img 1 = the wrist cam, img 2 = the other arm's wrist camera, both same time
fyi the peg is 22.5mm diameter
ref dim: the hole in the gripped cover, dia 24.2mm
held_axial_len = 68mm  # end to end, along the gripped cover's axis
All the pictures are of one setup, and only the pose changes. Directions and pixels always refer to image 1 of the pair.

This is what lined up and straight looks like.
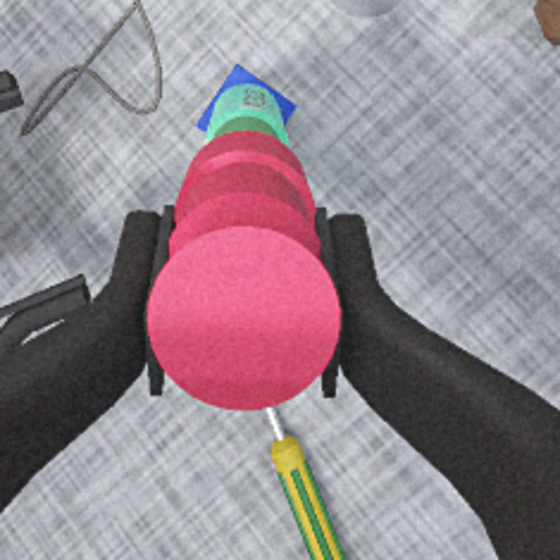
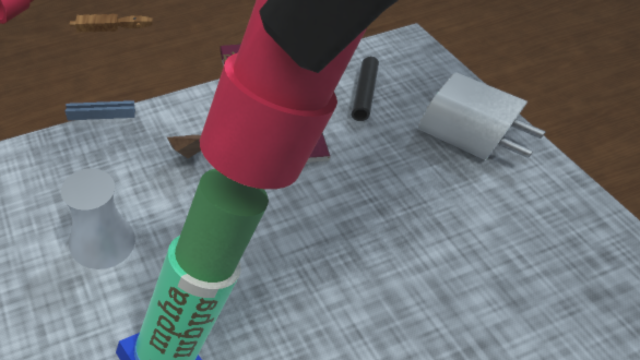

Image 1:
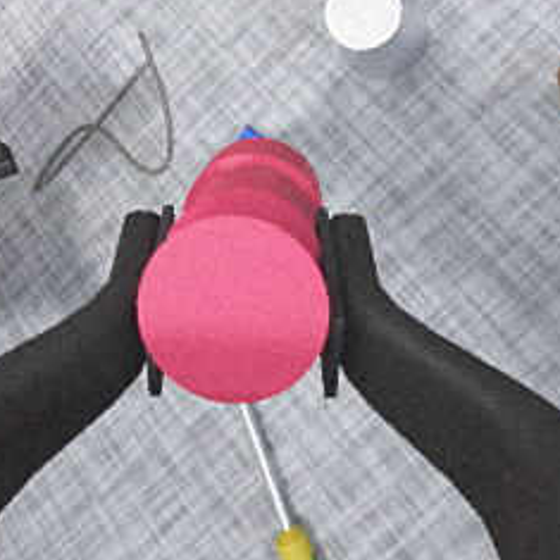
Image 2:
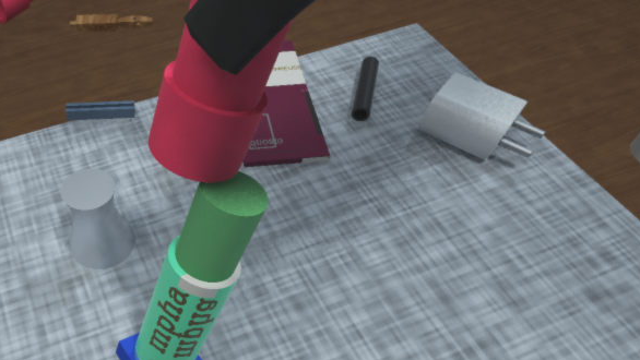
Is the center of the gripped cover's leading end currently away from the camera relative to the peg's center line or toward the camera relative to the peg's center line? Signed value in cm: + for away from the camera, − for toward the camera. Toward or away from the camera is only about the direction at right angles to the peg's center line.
-1.81
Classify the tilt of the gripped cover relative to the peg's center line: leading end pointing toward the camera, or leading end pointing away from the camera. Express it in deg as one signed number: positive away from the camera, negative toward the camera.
0
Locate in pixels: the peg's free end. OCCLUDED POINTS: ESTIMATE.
[233, 262]

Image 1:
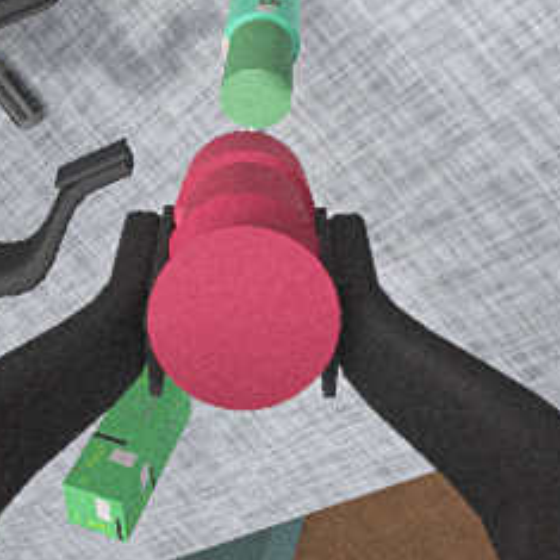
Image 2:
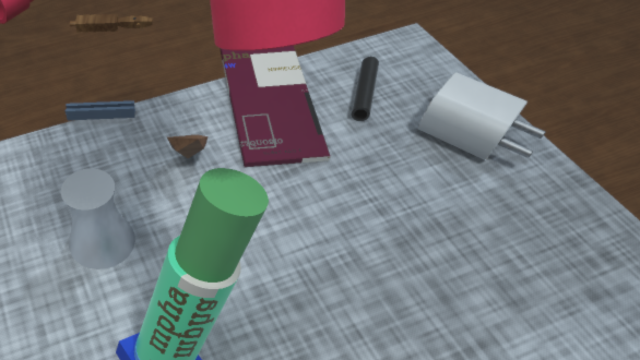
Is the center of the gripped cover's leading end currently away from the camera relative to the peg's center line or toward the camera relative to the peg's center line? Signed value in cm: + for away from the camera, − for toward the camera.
-0.54
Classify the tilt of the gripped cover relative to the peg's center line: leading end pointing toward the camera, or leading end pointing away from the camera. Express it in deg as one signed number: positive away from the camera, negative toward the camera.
27
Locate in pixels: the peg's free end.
[255, 99]

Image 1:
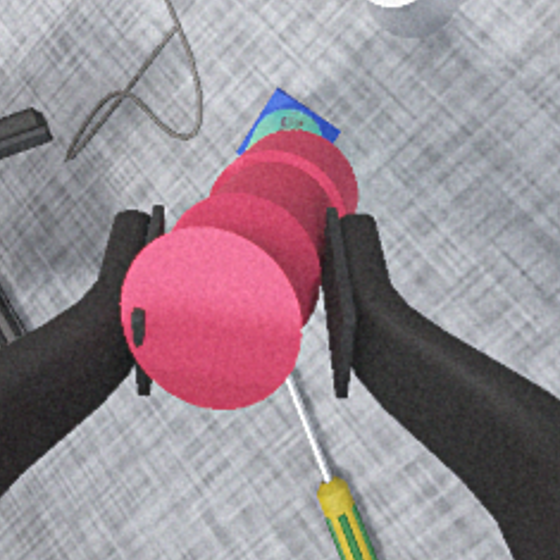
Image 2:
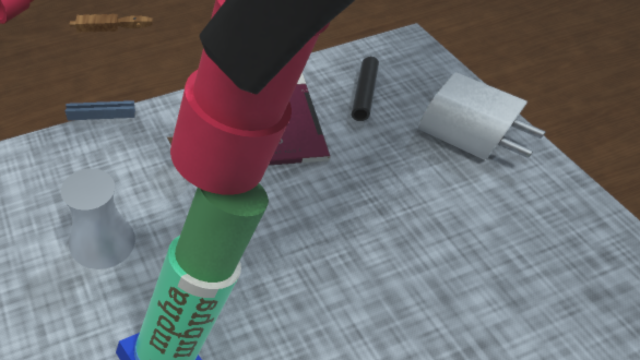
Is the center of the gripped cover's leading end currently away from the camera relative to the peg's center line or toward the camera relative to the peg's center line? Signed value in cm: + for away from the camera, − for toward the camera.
-1.04
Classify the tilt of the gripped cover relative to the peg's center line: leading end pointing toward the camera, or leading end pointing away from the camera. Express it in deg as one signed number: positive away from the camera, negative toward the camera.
-2
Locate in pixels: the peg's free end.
[270, 223]
